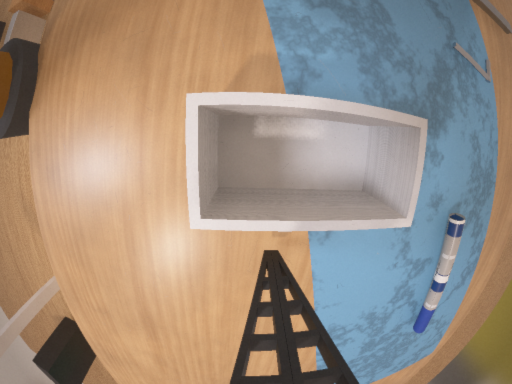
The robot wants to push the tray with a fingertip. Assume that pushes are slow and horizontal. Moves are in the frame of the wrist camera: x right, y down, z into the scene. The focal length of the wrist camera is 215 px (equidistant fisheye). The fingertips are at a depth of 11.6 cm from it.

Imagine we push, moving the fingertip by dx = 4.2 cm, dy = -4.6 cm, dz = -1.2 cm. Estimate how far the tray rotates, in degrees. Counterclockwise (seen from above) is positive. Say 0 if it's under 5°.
23
